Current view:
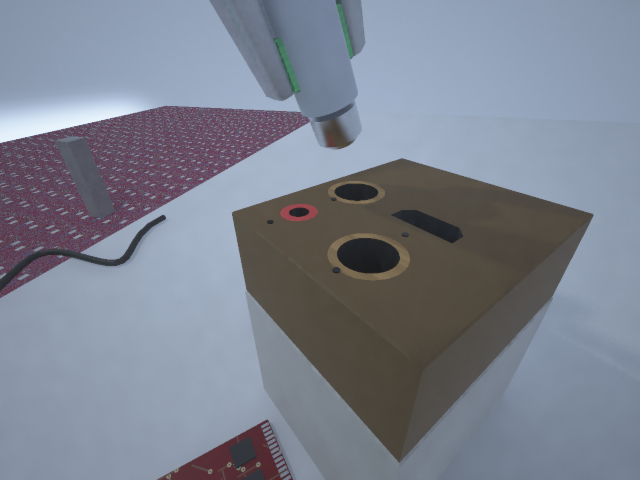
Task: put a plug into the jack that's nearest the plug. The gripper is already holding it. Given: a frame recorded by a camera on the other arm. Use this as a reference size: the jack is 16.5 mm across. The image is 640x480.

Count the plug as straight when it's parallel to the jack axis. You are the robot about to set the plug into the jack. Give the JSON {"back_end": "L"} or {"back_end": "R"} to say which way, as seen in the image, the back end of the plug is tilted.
{"back_end": "L"}
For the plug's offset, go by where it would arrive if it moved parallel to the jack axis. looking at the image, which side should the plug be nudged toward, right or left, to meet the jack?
right
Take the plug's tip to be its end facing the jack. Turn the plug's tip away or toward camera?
toward
